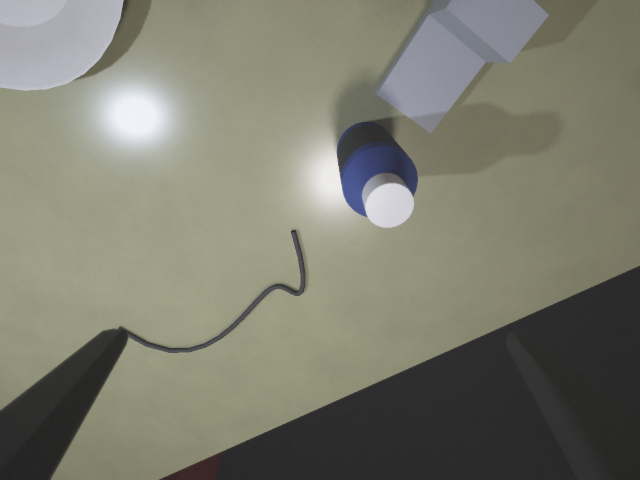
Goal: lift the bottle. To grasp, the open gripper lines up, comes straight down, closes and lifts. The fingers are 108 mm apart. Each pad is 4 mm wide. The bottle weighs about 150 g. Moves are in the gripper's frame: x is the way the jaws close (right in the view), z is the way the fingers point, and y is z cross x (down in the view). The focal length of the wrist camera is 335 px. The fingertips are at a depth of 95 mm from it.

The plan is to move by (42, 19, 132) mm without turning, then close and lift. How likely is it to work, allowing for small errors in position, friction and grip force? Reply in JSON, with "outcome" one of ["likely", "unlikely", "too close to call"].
{"outcome": "too close to call"}

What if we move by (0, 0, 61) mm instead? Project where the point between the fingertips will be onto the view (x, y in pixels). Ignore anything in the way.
(318, 233)

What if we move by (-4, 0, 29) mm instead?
(308, 274)
